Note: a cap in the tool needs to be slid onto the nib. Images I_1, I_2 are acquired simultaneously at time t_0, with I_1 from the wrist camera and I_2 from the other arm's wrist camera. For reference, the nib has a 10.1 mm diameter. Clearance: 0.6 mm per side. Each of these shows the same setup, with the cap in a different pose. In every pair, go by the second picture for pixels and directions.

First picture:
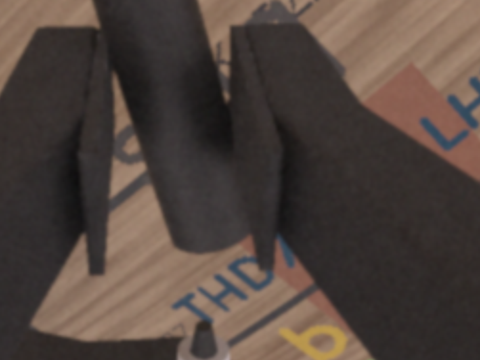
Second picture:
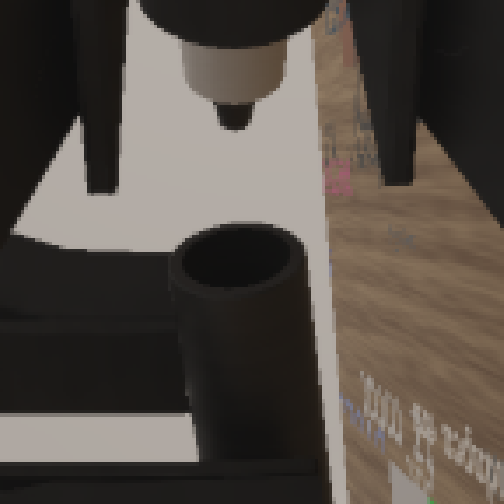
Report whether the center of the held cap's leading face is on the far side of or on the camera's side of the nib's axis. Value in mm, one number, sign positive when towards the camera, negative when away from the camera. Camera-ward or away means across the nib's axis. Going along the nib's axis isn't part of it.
-1.6

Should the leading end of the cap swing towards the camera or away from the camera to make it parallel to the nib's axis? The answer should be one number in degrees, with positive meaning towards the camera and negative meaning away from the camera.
15

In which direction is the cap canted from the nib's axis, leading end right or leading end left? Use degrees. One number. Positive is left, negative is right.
5

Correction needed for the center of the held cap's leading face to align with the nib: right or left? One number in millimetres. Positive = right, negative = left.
0.0
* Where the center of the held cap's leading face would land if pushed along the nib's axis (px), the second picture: (234, 108)

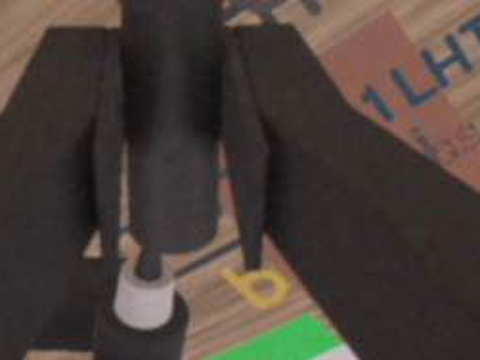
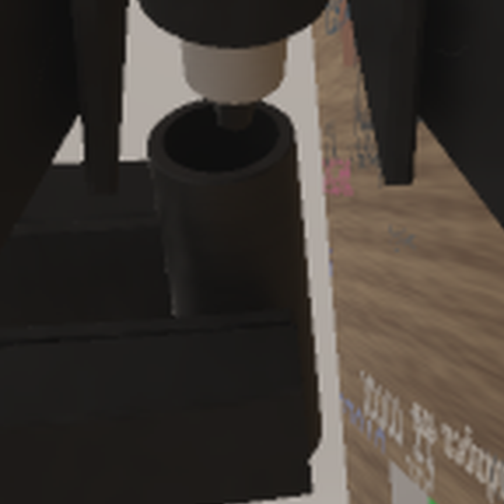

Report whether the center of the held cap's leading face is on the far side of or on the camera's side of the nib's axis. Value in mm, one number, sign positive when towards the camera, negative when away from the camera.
-3.1

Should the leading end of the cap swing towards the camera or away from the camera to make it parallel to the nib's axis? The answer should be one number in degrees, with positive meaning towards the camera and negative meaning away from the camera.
7

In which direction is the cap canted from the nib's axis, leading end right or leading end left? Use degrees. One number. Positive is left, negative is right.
5

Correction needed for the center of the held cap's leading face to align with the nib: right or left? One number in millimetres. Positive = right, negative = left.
1.4
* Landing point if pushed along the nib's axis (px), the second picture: (219, 97)

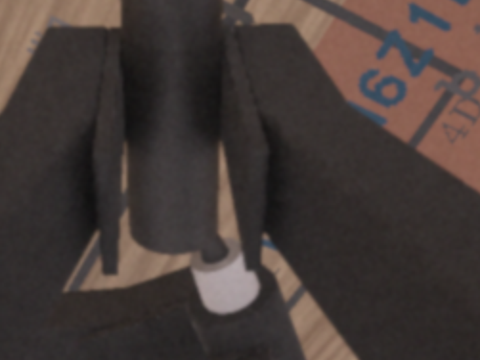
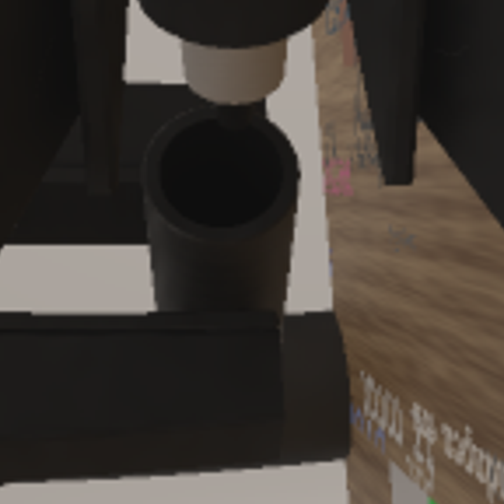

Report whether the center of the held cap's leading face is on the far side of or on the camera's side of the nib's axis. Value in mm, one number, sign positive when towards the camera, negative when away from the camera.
4.6

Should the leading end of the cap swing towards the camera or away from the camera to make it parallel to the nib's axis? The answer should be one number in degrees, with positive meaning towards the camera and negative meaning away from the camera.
-18

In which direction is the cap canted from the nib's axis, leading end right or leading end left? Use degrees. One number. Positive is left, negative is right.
-1

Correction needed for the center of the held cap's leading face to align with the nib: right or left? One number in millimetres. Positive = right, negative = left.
1.4
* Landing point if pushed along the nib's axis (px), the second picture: (220, 153)

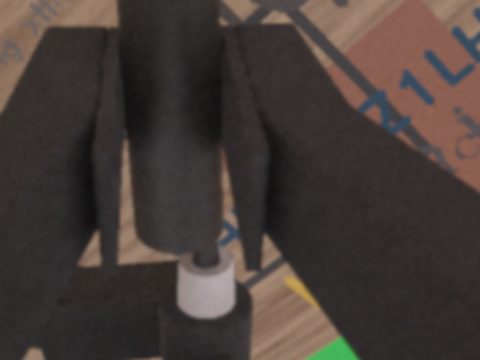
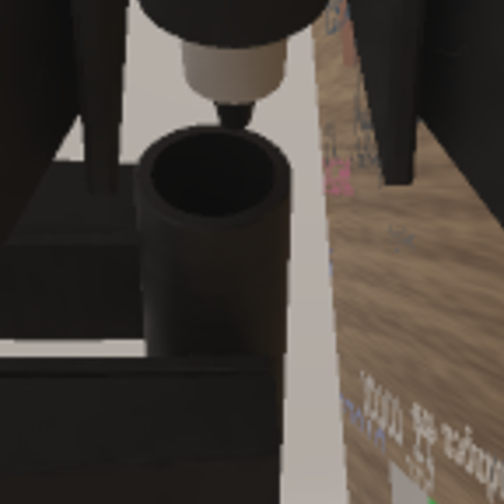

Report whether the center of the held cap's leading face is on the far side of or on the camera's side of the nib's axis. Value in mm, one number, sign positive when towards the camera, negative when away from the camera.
4.6

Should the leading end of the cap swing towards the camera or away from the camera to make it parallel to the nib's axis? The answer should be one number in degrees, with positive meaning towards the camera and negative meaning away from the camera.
2

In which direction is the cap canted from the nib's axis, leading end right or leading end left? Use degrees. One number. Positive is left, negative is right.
-1

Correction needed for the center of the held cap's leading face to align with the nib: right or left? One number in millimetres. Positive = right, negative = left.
2.1
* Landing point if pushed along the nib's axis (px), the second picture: (212, 153)

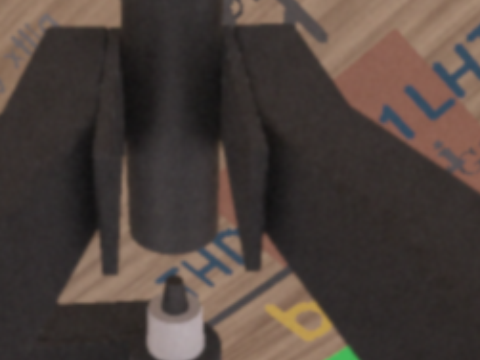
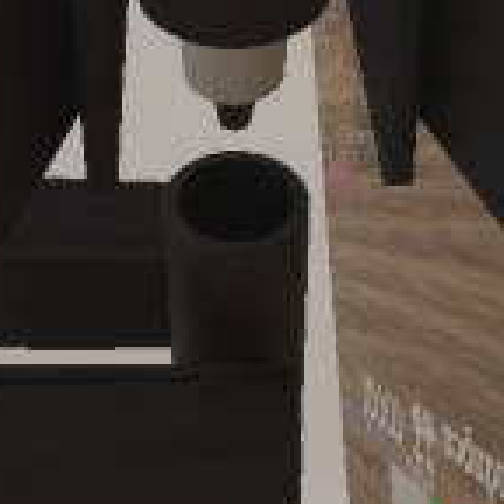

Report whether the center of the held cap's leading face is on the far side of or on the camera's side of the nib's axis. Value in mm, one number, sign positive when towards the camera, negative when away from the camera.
0.0

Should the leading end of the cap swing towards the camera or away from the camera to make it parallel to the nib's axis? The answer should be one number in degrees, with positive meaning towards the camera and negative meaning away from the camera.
0

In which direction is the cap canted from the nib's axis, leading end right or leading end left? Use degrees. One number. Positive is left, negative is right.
0

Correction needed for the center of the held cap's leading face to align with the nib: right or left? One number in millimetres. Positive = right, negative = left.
0.0
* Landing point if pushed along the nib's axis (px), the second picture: (235, 119)

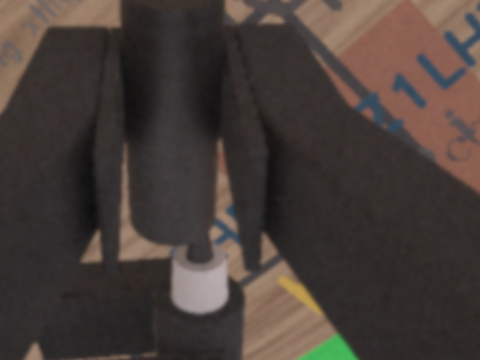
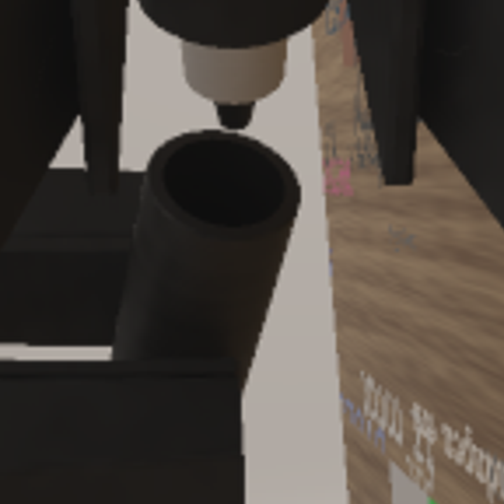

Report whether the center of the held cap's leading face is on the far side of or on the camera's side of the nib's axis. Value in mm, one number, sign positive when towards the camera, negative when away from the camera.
4.7

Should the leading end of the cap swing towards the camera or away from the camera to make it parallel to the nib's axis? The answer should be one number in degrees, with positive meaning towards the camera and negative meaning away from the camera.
0

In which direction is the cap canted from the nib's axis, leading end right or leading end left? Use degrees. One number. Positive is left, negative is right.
-10

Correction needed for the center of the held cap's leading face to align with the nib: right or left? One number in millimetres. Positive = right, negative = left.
1.1
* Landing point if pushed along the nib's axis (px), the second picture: (223, 154)
